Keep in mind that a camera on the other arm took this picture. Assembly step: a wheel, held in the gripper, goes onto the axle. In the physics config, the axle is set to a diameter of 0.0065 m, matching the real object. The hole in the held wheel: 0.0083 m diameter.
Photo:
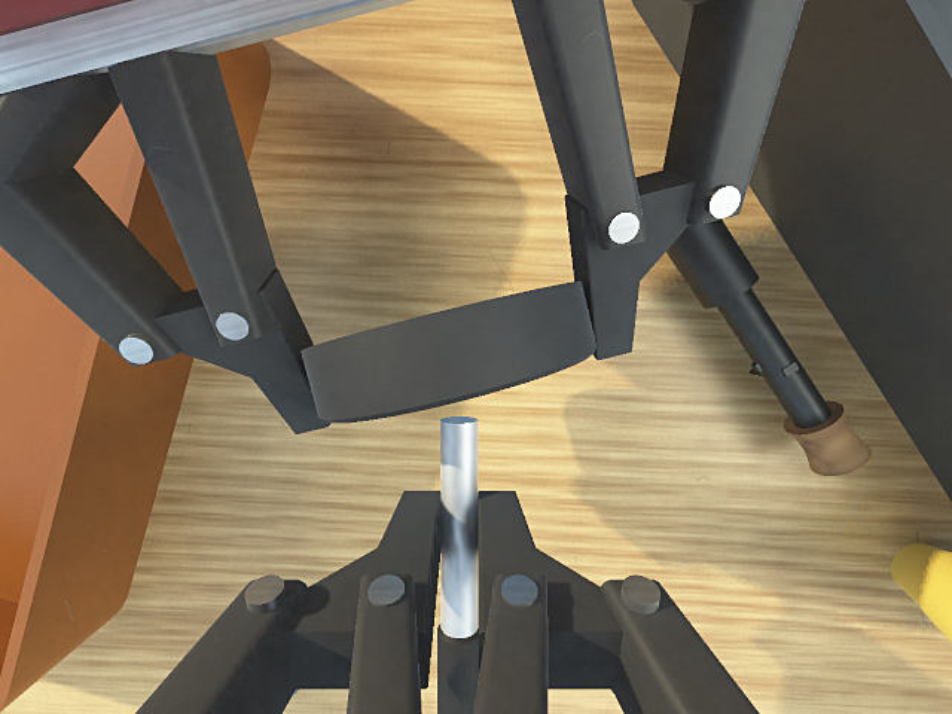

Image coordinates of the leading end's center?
(459, 381)
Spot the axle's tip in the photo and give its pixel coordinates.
(459, 419)
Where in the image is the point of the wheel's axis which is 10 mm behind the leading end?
(446, 328)
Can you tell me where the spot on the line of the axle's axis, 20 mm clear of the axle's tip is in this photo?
(459, 302)
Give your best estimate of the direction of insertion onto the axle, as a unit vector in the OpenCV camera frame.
[0.00, 1.00, 0.06]
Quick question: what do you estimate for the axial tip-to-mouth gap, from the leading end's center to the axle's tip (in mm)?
5.9
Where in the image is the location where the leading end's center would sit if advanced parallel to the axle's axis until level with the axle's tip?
(459, 414)
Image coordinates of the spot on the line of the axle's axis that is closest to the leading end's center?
(459, 385)
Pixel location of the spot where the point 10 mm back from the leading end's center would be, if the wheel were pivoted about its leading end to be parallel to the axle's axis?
(459, 326)
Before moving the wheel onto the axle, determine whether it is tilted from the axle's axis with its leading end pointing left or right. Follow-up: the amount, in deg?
14 degrees right
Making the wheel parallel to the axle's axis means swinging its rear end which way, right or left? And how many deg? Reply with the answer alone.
14 degrees right
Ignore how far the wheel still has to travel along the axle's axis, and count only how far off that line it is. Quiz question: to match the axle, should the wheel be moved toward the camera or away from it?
Toward it
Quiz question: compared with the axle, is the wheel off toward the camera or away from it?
Away from it
